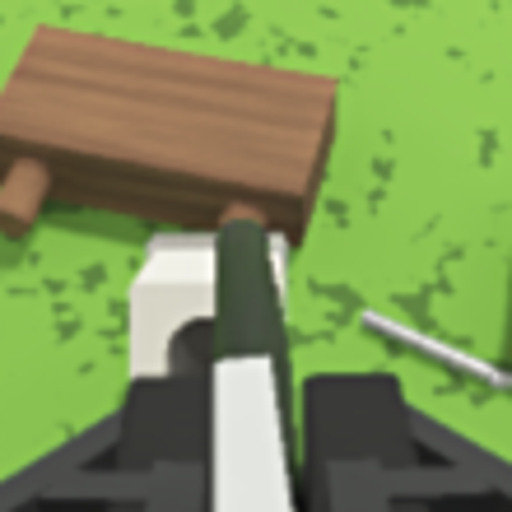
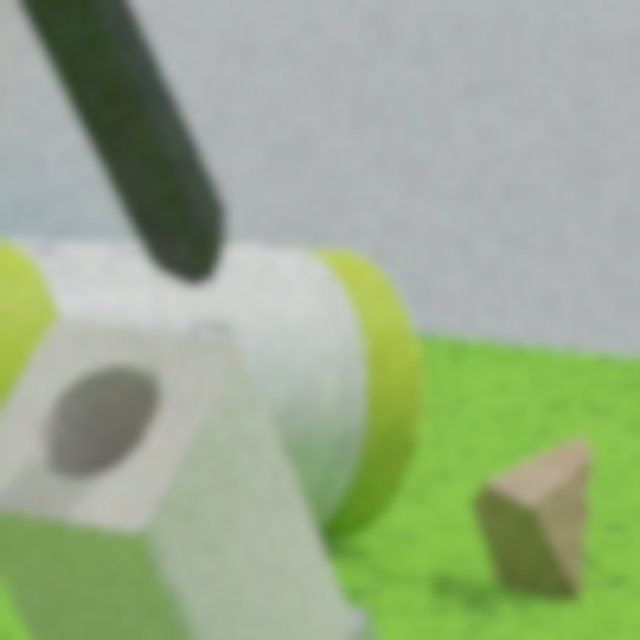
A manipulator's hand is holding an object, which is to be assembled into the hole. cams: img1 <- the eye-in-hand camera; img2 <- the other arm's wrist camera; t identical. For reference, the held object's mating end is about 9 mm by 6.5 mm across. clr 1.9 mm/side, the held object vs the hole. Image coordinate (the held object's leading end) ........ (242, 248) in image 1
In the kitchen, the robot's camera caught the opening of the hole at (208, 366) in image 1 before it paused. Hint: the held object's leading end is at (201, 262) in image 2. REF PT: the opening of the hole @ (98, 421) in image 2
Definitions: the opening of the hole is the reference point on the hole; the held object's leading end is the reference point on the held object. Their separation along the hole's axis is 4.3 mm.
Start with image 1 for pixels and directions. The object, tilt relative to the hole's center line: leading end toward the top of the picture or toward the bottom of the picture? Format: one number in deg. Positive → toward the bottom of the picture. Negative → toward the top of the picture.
-6

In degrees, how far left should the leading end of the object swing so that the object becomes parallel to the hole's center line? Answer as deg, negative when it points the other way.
-2

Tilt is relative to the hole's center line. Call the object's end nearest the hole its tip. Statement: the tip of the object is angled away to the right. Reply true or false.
false

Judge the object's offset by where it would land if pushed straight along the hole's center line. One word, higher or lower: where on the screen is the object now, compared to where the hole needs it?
higher

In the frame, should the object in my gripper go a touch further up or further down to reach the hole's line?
down
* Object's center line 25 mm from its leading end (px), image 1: (246, 295)
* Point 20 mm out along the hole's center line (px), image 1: (201, 397)
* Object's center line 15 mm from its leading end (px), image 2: (147, 150)
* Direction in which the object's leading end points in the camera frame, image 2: [0.31, 0.56, 0.77]
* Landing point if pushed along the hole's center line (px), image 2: (215, 297)
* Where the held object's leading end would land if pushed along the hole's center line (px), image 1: (243, 245)
